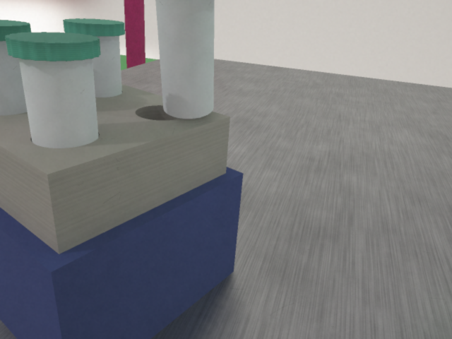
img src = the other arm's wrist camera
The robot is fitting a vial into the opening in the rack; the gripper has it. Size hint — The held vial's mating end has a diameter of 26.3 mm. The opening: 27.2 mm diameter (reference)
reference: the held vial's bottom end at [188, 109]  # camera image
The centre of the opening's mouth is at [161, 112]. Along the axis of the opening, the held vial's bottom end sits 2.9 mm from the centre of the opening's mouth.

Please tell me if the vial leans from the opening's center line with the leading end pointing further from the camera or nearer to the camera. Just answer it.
Further

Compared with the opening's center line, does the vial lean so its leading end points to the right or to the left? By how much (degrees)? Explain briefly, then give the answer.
Leading end at [188, 109]
50 mm back along its center line: [185, 8]
If it were straight, that would be at [191, 6]
The difference has a component of 6.4 px to the left
At about 2.17 px/mm, that's 6.4 / 2.17 = 2.9 mm
Its back end leans asin(2.9 / 50) = 3° that way, so its leading end points to the right
So: 3 degrees right

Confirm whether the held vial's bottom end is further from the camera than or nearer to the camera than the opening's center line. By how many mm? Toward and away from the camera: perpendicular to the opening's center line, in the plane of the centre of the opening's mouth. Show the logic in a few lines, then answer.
Leading end at [188, 109], opening at [161, 112]
Gap along the axis ≈ 2.9 mm
Pushed straight in, it lands at [188, 114]
Its miss has a component of 1.1 px nearer to the camera
Scale that way ≈ 0.56 px/mm
Offset = 1.1 / 0.56 = 2.0 mm
So: 2.0 mm nearer

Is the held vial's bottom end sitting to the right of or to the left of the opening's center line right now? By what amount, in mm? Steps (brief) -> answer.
Leading end at [188, 109], opening at [161, 112]
Gap along the axis ≈ 2.9 mm
Pushed straight in, it lands at [188, 114]
Its miss has a component of 27.1 px to the right
Scale that way ≈ 1.9 px/mm
Offset = 27.1 / 1.9 = 14.3 mm
So: 14.3 mm right
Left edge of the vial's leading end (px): [166, 109]
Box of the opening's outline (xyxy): [135, 105, 186, 120]
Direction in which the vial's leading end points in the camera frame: [-0.03, 0.82, 0.57]
